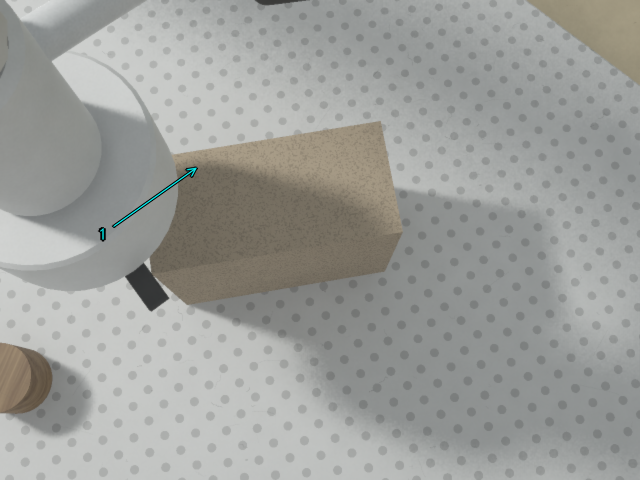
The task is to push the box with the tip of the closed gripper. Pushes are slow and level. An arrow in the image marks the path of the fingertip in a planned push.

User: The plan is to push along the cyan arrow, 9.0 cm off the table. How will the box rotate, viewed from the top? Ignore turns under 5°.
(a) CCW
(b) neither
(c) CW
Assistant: c
